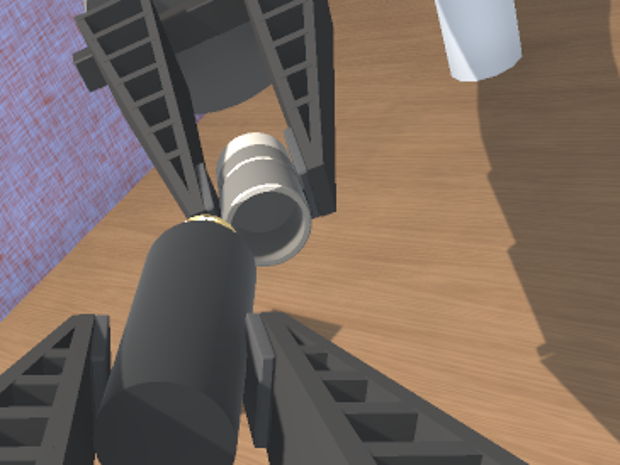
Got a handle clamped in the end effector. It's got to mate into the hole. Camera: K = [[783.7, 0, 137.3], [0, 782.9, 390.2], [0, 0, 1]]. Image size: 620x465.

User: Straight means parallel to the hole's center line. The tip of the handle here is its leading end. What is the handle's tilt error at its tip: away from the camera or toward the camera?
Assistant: The tip is off by 6° away from the camera.
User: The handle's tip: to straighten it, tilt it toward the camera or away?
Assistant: Toward, by 6°.
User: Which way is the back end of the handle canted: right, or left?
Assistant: It's canted left.
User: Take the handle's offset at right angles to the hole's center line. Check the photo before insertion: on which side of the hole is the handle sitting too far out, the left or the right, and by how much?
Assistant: The left, 14.7 mm
